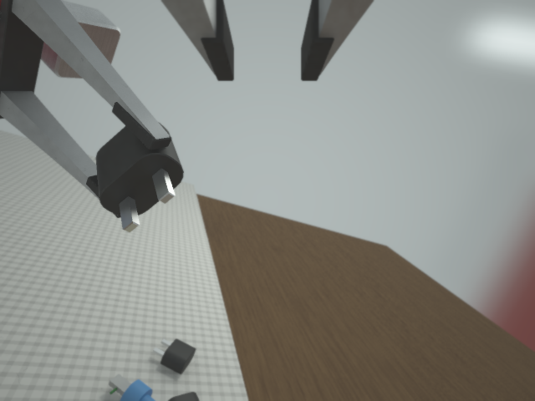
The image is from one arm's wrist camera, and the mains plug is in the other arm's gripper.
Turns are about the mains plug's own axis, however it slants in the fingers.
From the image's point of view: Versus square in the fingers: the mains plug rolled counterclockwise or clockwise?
clockwise
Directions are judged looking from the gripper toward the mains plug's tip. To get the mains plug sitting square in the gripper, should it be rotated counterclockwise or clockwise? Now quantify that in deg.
25.1 deg clockwise
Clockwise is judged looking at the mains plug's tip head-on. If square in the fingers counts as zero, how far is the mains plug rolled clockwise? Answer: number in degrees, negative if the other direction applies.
25.1
